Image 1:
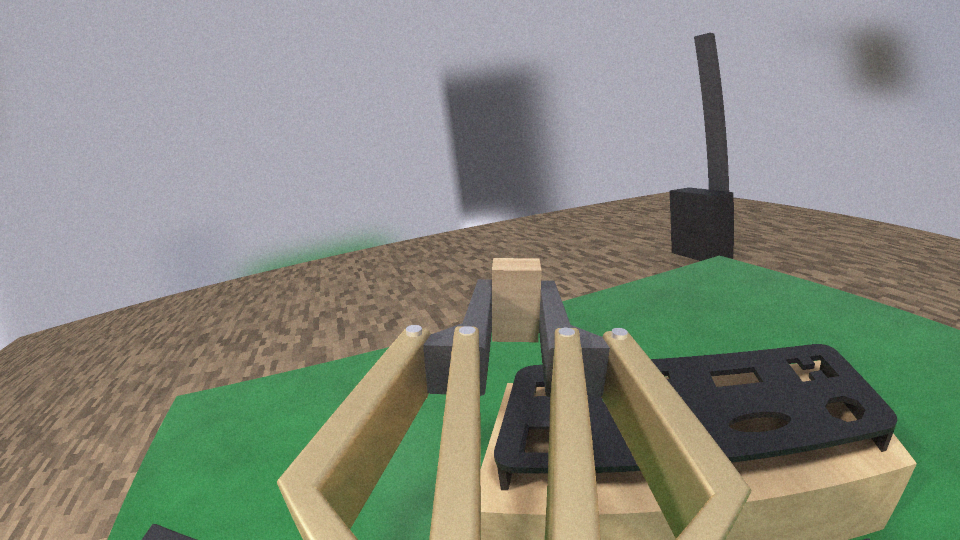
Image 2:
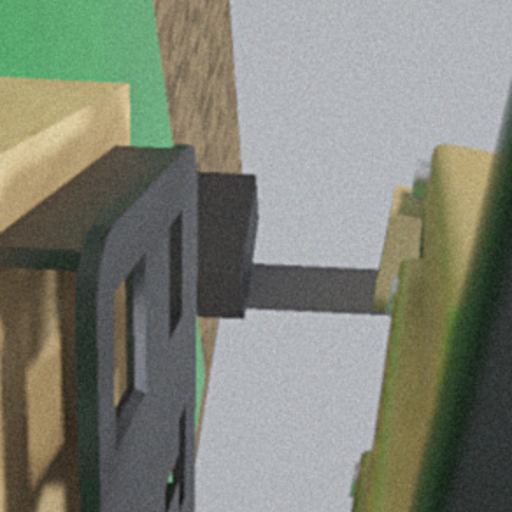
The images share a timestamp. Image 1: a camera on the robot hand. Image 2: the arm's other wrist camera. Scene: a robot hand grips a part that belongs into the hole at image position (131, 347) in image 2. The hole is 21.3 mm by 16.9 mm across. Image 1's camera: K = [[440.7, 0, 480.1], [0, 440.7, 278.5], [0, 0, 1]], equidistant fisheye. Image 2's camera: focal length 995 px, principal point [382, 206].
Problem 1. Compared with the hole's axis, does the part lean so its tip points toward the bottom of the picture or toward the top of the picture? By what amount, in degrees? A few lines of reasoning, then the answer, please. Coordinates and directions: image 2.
Tip at [383, 245]
10 mm back along its center line: [443, 257]
If it were straight, that would be at [443, 248]
The difference has a component of 8.7 px toward the bottom of the picture
At about 6.05 px/mm, that's 8.7 / 6.05 = 1.4 mm
Its rear end leans asin(1.4 / 10) = 8° that way, so its tip points toward the top of the picture
Answer: 8° up

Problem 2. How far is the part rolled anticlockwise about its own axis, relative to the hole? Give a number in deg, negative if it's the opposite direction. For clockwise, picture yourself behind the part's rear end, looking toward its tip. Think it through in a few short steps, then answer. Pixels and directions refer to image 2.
Across its tip, its midline runs from [374, 291] to [393, 197]
Matched to the hole, that would run from [374, 294] to [393, 195]
So it's rolled about 8° anticlockwise
Answer: +8

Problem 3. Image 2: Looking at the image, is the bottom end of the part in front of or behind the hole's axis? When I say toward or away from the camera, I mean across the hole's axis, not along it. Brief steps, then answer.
Image 2: tip at [383, 245], hole at [131, 347]
Image 1: tip at [515, 333], hole at [553, 436]
Let g be the gap along the axis, d the offset away from image 2's camera, and s the offset downward in image 2
s ≈ -17.9 mm
In image 2 it looks 39.1 mm out along the axis: 0.98 g + 0.21 d + 0.01 s = 39.1
In image 1 it looks -11.7 mm across the axis (right is positive): 0.44 d + 0.9 s = -11.7
Solving: g = 37.9 mm, d = 10.0 mm
Answer: behind

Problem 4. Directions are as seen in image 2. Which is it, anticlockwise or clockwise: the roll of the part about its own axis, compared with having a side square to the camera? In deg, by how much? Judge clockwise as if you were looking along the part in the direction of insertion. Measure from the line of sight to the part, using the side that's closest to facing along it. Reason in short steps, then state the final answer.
Across its tip, its midline runs from [374, 291] to [393, 197]
Square to the camera, that would run from [373, 297] to [393, 194]
So it's rolled about 24° anticlockwise
Answer: 24° anticlockwise
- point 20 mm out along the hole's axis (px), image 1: [550, 394]
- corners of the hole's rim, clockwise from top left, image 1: [528, 423], [580, 422], [580, 449], [523, 450]
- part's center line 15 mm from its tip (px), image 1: [515, 298]
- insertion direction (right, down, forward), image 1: [0.13, 0.95, 0.29]
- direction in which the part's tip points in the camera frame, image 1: [0.01, 0.93, 0.37]
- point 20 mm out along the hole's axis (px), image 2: [262, 353]
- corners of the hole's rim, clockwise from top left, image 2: [143, 264], [144, 388], [118, 437], [116, 300]
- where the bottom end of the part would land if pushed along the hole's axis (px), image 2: [152, 234]
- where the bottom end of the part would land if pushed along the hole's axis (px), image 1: [524, 414]
